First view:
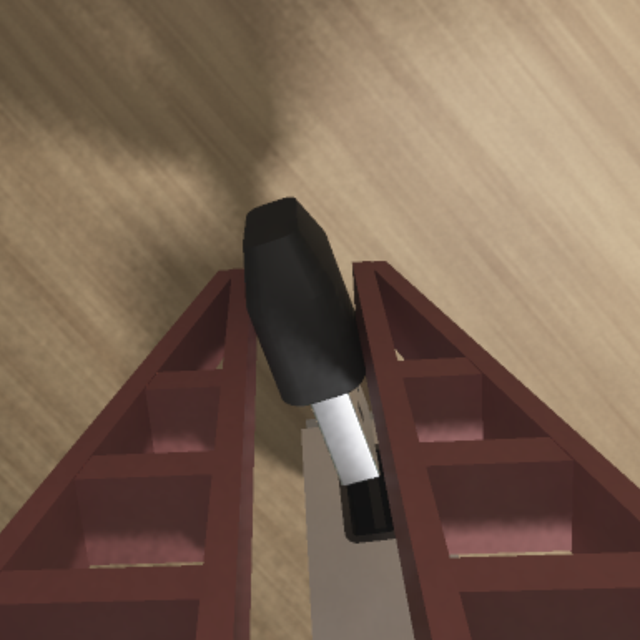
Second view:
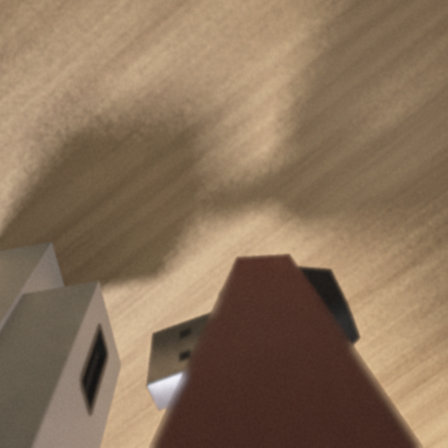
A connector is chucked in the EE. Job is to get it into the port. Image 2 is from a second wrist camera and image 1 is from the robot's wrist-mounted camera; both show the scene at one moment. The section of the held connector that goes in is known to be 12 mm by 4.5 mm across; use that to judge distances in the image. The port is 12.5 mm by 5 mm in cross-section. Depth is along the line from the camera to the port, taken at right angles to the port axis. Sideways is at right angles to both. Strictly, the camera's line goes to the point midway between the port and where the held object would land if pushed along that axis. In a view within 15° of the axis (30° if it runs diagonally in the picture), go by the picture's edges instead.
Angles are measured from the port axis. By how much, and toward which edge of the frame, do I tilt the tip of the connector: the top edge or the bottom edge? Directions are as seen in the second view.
10° toward the top edge

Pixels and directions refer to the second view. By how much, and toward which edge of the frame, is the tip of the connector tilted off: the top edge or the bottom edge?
10° toward the bottom edge

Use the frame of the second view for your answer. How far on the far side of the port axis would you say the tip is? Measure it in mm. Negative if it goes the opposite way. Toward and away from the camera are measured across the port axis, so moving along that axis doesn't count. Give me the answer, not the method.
-2.7

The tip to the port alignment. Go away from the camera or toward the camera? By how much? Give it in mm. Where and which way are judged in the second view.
away, 2.7 mm

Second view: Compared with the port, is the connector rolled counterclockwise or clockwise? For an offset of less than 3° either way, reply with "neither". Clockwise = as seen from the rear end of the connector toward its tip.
neither

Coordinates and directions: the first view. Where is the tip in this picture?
[356, 443]

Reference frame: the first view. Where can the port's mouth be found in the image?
[367, 489]

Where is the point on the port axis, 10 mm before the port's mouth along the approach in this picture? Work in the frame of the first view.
[354, 421]

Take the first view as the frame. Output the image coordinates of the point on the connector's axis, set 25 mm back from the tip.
[284, 256]

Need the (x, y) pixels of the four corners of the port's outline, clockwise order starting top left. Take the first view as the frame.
[342, 453], [379, 449], [395, 531], [352, 536]

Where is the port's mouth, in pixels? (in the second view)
[95, 366]

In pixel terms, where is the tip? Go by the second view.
[154, 369]

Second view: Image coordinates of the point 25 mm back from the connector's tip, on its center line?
[315, 312]

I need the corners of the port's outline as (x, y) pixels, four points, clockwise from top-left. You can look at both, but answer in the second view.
[99, 327], [107, 353], [89, 410], [81, 381]

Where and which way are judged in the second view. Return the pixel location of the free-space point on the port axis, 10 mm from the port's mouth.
[158, 356]

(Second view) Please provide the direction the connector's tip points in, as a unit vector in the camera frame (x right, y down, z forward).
[-0.94, 0.35, 0.04]

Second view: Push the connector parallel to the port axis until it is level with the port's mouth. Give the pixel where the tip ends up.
[90, 380]

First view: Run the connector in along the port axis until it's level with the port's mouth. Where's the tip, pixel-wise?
[368, 512]

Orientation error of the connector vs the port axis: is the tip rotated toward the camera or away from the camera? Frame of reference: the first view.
toward

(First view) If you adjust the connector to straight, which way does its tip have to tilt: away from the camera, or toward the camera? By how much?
Away from the camera, 3 degrees
